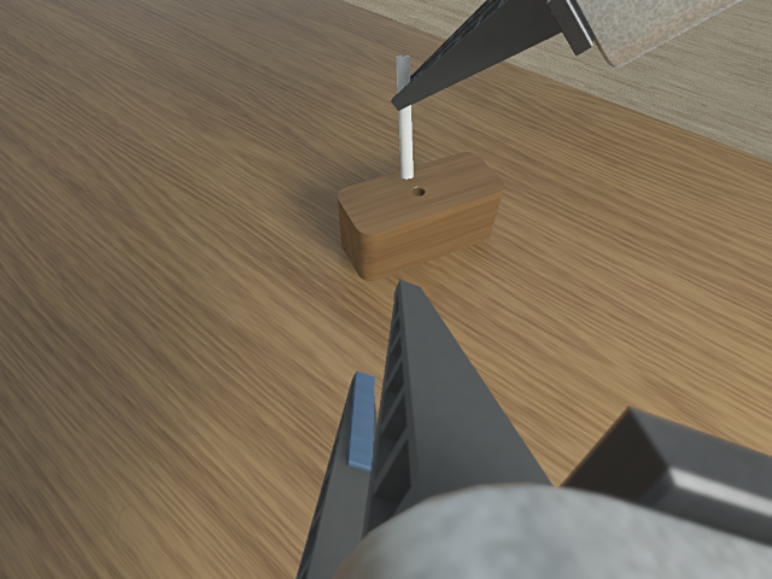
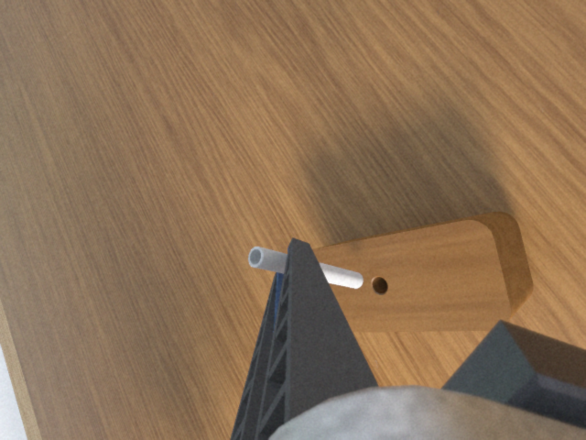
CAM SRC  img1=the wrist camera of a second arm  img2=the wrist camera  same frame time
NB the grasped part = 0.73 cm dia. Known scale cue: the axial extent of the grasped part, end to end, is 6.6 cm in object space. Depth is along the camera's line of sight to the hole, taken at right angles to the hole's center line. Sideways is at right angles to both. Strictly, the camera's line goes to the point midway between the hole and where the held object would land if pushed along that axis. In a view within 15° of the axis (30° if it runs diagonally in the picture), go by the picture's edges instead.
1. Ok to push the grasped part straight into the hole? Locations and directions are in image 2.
No. Swing the grasped part's back end 17° down in the image and 8° away from the camera, pivoting on its leading end. Shift the grasped part 6 mm down in the image and 4 mm toward the camera. Then push it straight in.
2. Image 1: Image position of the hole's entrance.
(418, 191)
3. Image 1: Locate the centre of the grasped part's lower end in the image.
(407, 176)
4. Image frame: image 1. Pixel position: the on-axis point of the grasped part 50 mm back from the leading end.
(403, 88)
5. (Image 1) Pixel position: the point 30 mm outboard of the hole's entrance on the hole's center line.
(422, 150)
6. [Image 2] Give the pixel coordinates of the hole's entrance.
(379, 285)
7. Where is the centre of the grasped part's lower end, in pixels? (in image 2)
(356, 280)
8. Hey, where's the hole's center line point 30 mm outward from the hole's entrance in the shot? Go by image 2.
(343, 301)
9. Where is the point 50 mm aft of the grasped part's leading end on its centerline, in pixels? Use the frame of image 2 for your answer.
(285, 263)
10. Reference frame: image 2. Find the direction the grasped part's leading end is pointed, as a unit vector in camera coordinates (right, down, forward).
[0.63, 0.23, 0.74]
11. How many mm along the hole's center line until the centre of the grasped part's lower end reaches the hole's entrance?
10 mm
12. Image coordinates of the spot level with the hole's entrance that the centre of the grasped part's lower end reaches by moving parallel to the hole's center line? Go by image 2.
(366, 276)
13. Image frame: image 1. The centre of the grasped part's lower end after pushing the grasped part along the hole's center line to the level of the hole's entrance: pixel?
(406, 188)
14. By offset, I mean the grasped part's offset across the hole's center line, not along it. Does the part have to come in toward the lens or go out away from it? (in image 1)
in
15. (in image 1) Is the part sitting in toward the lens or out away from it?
out
